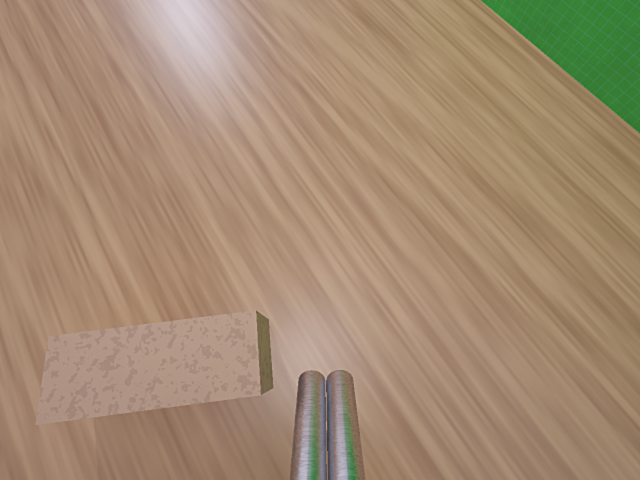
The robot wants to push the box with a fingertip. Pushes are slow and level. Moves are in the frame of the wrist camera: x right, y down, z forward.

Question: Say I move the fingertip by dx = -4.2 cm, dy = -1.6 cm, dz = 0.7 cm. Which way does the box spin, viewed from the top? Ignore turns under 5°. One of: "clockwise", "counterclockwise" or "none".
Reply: counterclockwise

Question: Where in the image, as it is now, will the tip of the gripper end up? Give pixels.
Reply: (214, 332)

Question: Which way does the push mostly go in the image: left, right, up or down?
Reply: left
